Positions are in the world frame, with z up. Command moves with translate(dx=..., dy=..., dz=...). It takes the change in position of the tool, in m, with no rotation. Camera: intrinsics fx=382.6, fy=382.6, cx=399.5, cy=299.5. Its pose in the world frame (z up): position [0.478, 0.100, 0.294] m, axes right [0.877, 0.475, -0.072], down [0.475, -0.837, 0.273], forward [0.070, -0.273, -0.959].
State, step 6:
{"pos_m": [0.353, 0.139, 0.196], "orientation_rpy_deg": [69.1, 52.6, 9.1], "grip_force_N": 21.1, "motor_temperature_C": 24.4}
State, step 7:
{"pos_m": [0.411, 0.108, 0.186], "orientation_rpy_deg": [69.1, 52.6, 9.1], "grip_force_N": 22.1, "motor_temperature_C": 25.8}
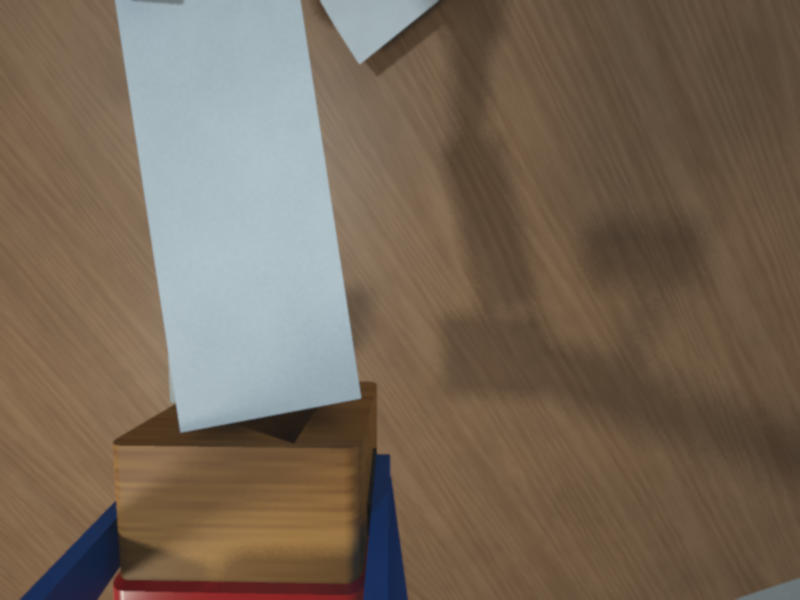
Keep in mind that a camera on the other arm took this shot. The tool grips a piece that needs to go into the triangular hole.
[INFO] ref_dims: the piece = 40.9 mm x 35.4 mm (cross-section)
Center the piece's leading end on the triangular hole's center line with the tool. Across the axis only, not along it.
translate(dx=-0.004, dy=-0.004, dz=-0.006)
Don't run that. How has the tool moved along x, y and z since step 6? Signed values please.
[0.058, -0.031, -0.010]
